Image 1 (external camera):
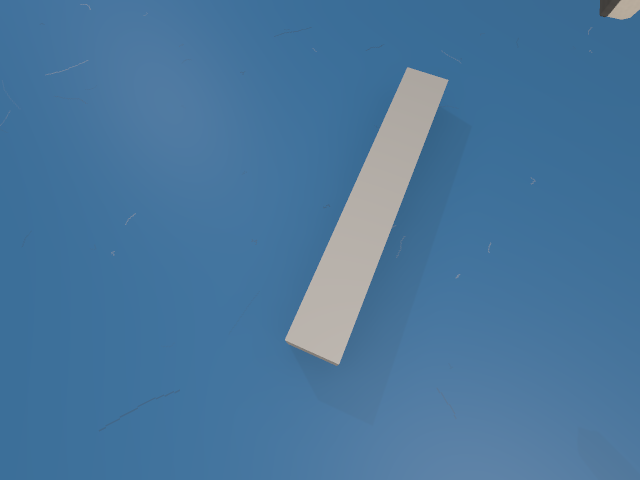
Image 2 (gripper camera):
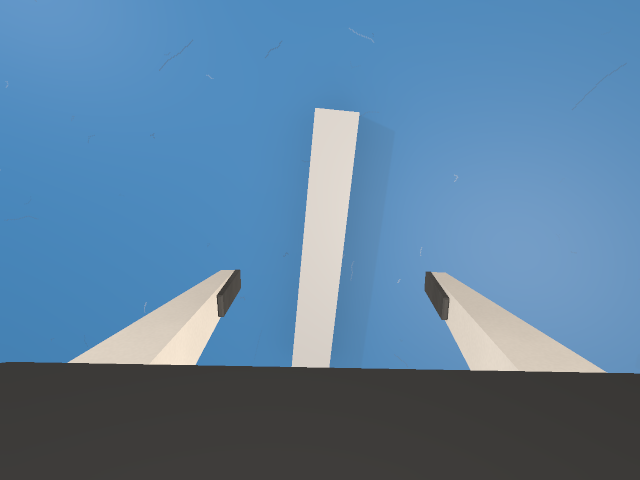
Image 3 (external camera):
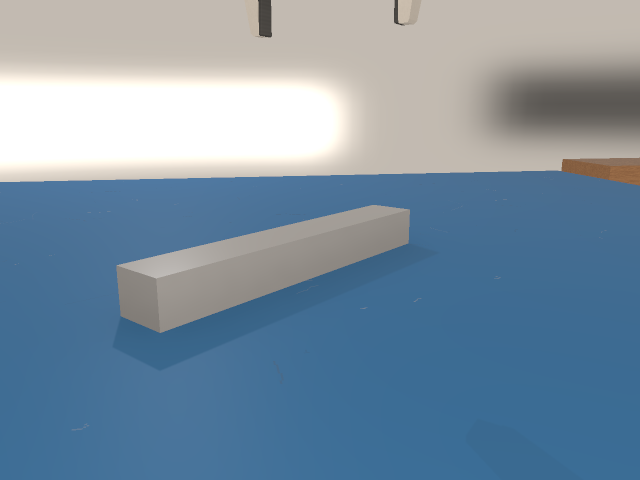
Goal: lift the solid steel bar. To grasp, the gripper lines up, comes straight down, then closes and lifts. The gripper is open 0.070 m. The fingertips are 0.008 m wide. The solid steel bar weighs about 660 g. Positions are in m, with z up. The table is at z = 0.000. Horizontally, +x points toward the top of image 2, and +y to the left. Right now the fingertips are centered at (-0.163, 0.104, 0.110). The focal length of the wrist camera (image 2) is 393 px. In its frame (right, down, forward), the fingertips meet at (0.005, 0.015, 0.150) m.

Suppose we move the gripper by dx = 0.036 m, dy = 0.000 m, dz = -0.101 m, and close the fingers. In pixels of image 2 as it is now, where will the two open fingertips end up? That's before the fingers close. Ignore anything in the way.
(275, 163) and (391, 164)

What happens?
It swings in the fingers, since they grip too far from its center of mass.
